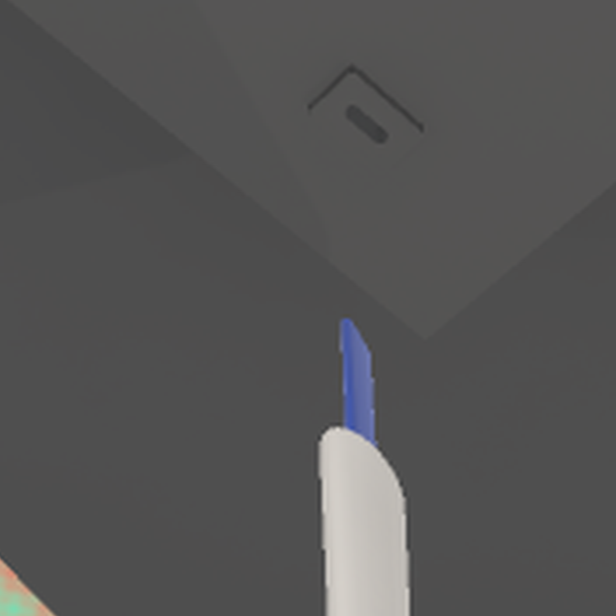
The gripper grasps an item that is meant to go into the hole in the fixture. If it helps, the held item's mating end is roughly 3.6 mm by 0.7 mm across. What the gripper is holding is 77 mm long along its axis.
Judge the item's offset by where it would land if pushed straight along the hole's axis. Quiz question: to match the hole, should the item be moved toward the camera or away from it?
Away from it
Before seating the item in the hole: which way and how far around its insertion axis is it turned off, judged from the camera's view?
clockwise 21°
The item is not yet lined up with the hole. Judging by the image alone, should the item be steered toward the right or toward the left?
Toward the right
